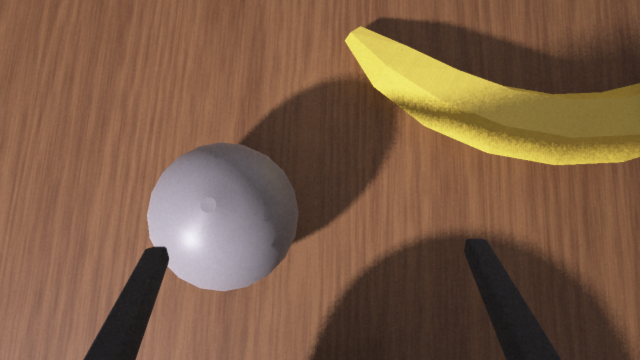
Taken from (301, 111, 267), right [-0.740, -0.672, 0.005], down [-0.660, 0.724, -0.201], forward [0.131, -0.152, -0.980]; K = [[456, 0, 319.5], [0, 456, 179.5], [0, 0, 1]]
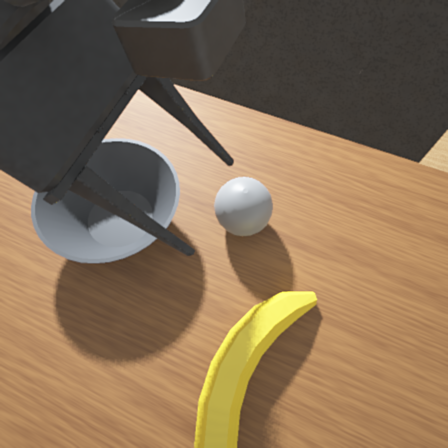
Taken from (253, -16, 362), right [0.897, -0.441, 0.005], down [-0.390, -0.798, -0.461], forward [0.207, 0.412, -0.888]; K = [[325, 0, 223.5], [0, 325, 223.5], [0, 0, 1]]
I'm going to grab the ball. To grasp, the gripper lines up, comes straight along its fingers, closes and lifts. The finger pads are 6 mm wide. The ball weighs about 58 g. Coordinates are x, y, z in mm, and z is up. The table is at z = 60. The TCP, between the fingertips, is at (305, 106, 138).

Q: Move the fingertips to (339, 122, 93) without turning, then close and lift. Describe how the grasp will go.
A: It's held firmly, and lifts cleanly.
